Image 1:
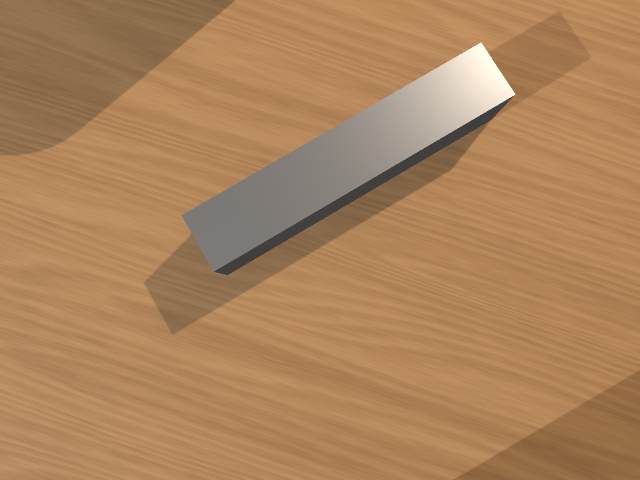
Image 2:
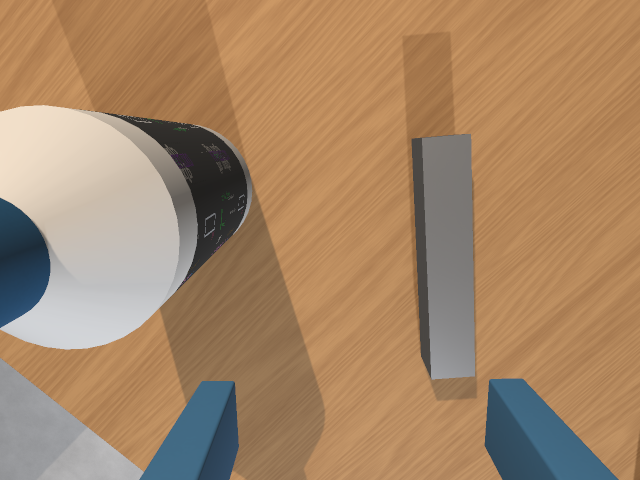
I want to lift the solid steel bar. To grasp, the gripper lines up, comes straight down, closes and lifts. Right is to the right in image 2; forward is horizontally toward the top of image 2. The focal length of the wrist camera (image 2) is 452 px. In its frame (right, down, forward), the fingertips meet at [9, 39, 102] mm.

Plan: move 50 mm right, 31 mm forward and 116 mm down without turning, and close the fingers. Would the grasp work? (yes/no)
no

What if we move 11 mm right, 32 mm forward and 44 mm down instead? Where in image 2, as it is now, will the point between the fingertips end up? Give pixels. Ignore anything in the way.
[388, 237]

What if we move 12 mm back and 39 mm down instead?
[351, 376]

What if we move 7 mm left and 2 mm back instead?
[332, 423]

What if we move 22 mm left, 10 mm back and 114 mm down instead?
[295, 291]
